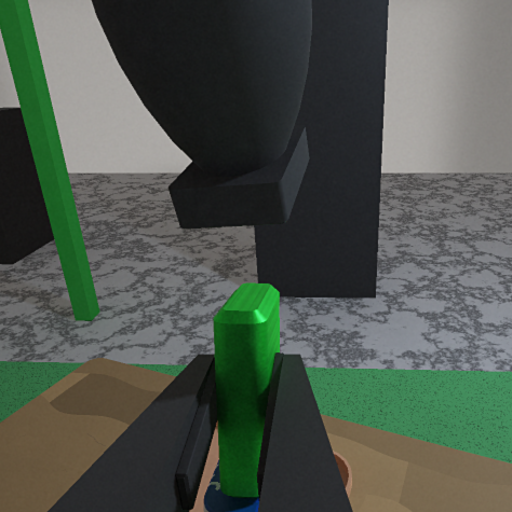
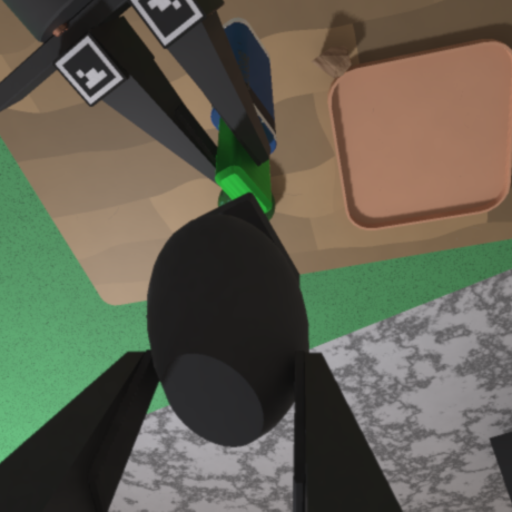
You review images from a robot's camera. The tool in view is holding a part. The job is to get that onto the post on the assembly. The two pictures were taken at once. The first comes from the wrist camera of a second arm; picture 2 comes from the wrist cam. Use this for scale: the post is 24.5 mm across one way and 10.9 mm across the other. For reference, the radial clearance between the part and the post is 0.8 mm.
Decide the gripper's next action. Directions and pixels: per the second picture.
Swing the part's tail end 6° to the right and 20° further from the camera, pivoting on its leading end. Roll it 5° anticlockwise, as seen from its tail end. Shift the part 1.7 mm to the left and 3.5 mm nearer to the camera. Then push it straight on.

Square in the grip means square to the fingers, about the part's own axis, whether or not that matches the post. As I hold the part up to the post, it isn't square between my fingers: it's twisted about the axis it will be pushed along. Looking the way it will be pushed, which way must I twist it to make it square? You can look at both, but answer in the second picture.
Clockwise

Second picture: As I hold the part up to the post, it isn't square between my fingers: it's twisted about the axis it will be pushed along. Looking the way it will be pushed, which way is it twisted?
Counterclockwise

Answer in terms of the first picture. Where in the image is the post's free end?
x=248, y=295

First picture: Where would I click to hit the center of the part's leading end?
x=252, y=189

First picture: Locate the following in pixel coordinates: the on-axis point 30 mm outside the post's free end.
x=245, y=154

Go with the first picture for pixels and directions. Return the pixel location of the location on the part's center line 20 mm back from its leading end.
x=232, y=93

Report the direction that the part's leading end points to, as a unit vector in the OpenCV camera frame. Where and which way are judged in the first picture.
[0.11, 0.84, 0.53]

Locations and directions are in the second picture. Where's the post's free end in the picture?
x=244, y=196

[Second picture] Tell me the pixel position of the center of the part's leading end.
x=249, y=248

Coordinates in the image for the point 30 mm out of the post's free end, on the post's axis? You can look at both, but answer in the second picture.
x=244, y=257

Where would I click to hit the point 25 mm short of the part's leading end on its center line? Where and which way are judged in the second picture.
x=241, y=286

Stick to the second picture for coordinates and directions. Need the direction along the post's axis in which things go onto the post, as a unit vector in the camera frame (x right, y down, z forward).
[-0.07, -0.71, 0.70]

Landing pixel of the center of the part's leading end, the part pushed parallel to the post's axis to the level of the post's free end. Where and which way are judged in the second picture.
x=249, y=203

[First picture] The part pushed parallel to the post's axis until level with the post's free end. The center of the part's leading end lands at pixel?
x=254, y=290

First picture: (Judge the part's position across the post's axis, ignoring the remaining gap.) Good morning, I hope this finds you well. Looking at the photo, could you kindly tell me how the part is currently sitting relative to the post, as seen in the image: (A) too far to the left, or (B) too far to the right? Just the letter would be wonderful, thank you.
B

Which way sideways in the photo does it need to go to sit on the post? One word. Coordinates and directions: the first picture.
left
